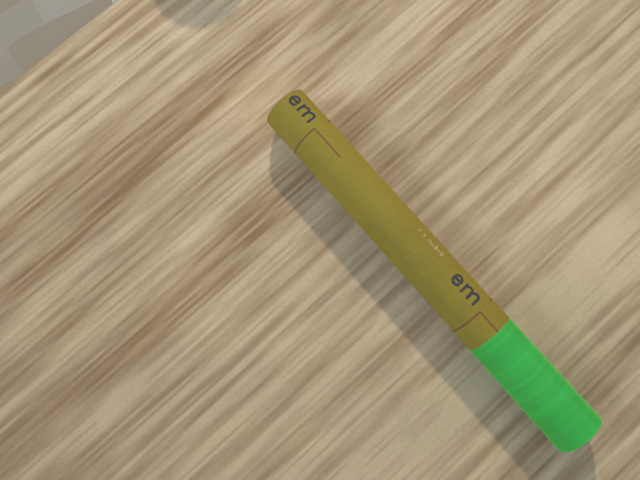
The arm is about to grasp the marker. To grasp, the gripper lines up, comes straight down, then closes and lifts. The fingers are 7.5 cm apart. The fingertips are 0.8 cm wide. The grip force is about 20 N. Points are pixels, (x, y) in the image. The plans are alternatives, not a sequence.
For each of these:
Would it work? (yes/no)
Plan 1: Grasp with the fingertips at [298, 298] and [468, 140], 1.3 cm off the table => no
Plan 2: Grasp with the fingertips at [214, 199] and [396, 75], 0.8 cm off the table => yes
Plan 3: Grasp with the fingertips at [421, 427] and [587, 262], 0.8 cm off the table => yes
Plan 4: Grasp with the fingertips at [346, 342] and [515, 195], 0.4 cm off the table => yes
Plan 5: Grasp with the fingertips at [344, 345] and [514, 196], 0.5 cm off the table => yes
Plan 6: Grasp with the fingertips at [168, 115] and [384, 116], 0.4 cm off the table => no
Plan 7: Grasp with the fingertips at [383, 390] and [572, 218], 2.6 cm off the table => no
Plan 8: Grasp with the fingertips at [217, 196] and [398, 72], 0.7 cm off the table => yes
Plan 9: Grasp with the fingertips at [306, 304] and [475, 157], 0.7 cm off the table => yes
